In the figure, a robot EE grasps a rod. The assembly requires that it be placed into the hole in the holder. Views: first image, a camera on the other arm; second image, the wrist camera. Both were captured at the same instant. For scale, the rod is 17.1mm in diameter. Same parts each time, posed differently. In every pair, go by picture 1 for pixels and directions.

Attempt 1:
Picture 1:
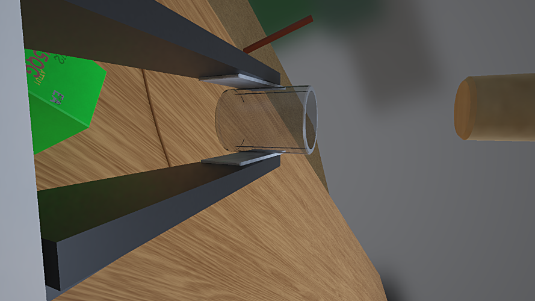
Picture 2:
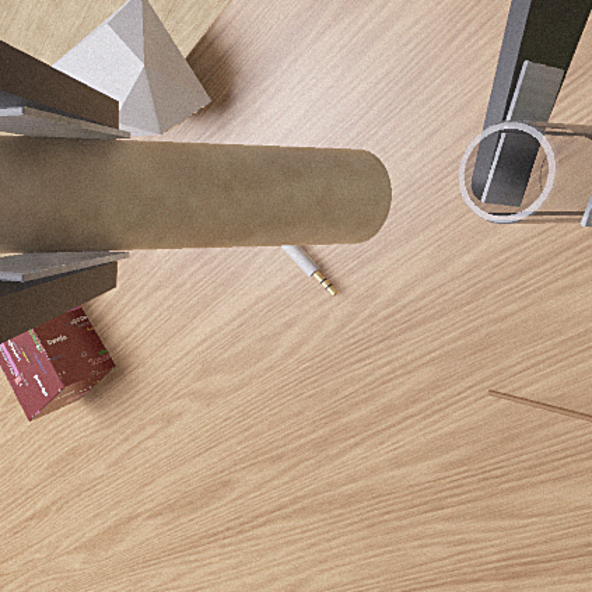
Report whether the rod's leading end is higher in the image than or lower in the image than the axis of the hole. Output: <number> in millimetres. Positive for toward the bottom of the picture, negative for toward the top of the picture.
-3

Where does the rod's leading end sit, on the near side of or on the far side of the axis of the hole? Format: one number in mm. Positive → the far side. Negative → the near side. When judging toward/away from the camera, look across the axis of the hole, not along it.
5

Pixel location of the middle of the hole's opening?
x=311, y=120

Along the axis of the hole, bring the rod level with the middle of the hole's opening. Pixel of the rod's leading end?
x=314, y=111

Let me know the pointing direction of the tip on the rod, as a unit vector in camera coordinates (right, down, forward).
[-0.94, -0.03, 0.35]

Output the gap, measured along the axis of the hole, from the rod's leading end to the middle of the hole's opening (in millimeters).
40

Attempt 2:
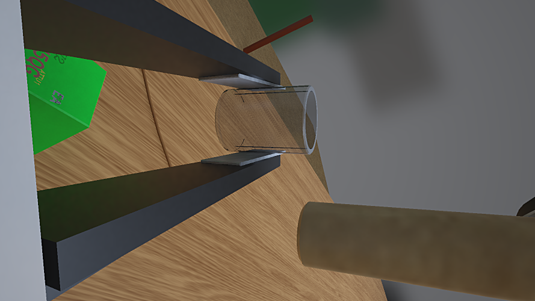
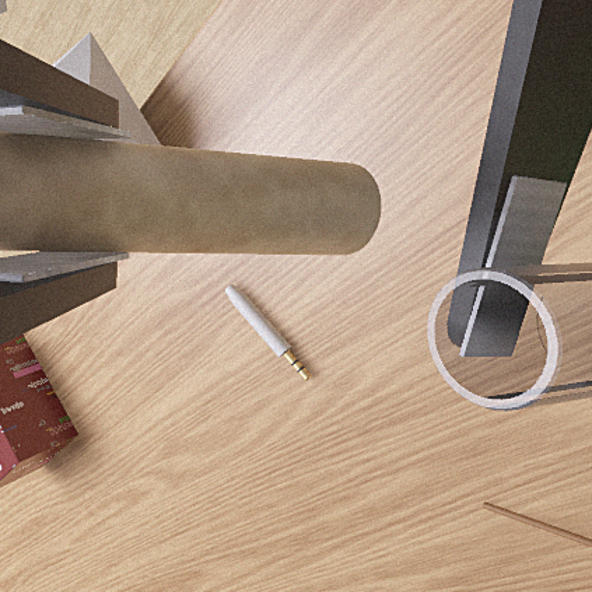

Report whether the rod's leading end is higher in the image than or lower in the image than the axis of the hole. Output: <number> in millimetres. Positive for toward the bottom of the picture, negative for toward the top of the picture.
33

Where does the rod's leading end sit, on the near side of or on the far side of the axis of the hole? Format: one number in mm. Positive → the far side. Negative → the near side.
-7

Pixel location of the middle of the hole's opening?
x=311, y=120

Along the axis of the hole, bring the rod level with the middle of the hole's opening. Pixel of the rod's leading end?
x=300, y=232

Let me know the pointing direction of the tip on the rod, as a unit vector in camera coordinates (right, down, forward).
[-0.92, 0.00, 0.40]

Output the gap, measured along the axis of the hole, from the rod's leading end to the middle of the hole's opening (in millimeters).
1

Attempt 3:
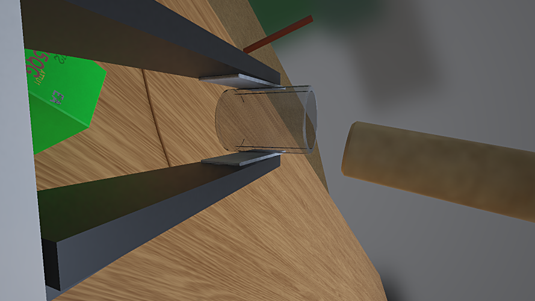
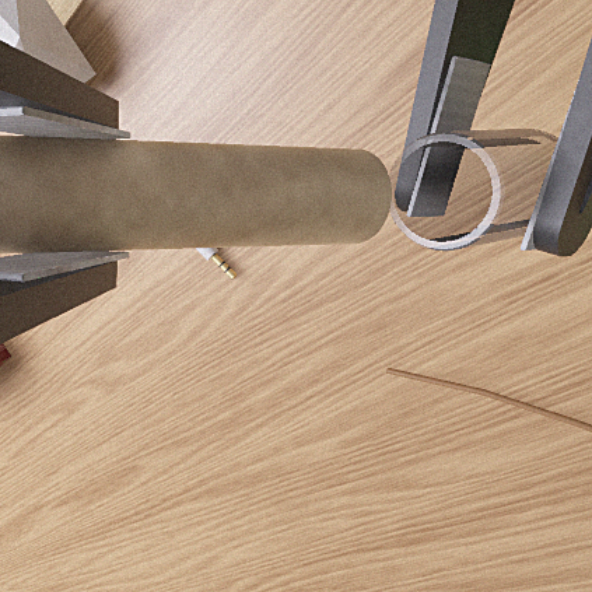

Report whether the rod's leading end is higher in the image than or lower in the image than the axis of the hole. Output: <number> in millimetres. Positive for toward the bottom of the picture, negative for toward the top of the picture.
8

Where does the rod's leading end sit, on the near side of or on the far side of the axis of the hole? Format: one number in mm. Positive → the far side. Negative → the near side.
3

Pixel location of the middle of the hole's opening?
x=311, y=120

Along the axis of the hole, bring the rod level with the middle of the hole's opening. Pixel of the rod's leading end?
x=312, y=146

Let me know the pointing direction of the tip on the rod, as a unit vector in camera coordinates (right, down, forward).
[-0.91, -0.21, 0.36]

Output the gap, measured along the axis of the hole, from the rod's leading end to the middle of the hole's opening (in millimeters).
11
